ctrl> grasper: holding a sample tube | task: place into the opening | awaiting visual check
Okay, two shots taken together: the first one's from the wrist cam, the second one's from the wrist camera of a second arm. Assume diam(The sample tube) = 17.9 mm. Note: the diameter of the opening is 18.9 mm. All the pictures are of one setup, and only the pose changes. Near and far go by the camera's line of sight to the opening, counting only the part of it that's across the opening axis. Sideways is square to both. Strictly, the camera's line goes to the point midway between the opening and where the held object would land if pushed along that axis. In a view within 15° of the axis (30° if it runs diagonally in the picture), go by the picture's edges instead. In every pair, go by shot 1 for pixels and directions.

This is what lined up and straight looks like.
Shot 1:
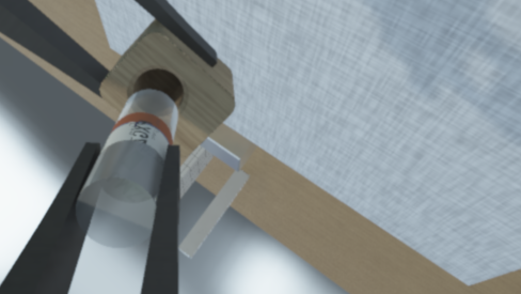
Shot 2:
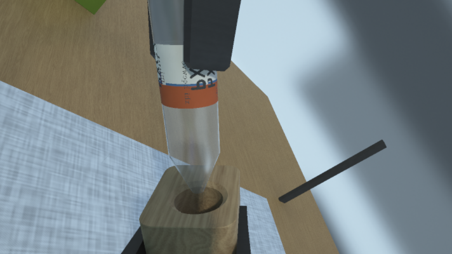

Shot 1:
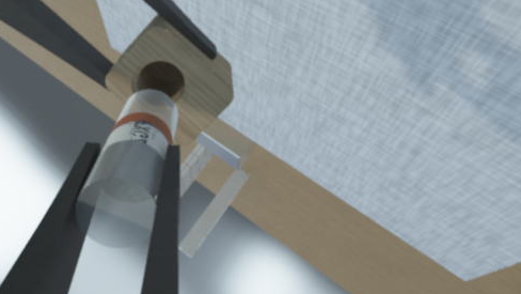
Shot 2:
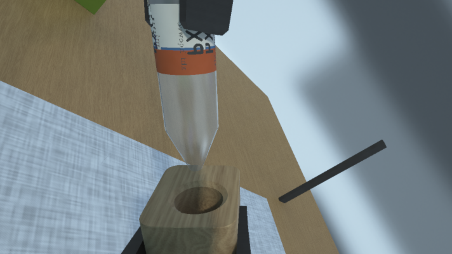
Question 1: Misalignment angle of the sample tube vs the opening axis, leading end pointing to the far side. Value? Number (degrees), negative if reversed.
0
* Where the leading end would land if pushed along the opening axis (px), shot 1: (161, 85)

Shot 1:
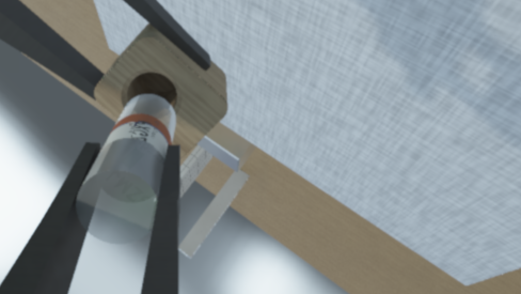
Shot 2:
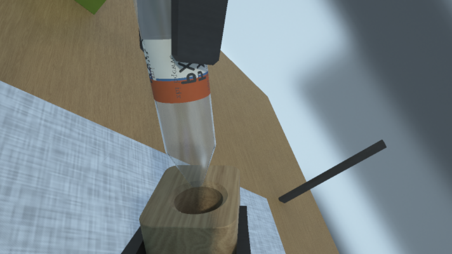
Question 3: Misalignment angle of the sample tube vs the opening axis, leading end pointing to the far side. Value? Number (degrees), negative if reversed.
+4
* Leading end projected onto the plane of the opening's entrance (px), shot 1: (156, 99)

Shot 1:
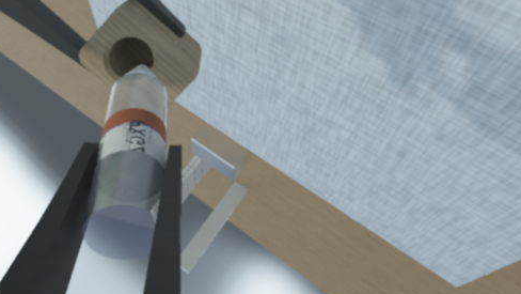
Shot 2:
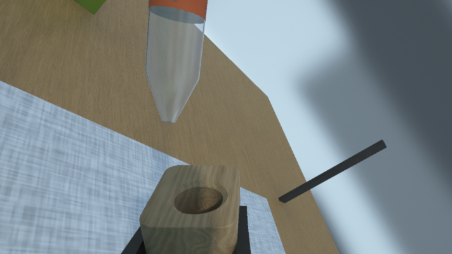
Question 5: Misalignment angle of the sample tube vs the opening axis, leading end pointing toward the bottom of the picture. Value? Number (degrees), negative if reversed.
-15
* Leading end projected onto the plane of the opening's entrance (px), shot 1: (153, 51)

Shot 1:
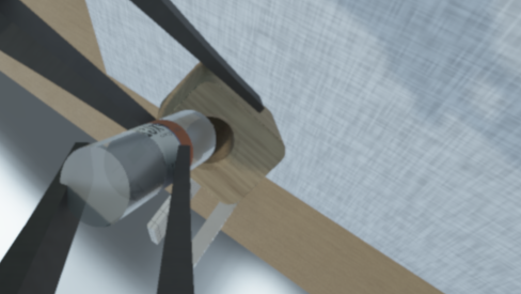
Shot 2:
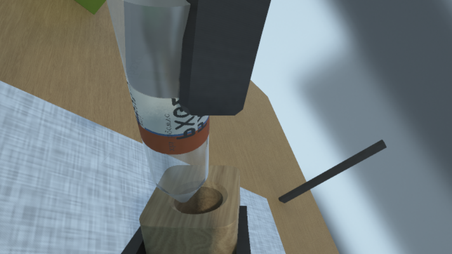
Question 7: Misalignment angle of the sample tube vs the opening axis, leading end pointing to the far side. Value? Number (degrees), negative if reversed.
+12
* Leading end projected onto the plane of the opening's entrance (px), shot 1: (207, 125)
